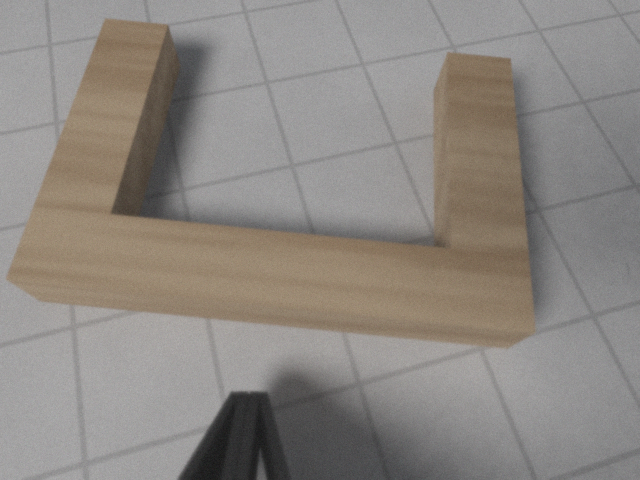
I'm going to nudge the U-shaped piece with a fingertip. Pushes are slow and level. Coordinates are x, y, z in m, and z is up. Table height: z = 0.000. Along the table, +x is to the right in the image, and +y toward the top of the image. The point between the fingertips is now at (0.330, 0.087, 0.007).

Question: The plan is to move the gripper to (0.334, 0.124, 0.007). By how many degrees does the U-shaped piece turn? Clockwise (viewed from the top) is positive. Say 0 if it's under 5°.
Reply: 0

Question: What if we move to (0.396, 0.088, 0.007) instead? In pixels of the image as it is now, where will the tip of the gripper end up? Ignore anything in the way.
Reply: (577, 413)
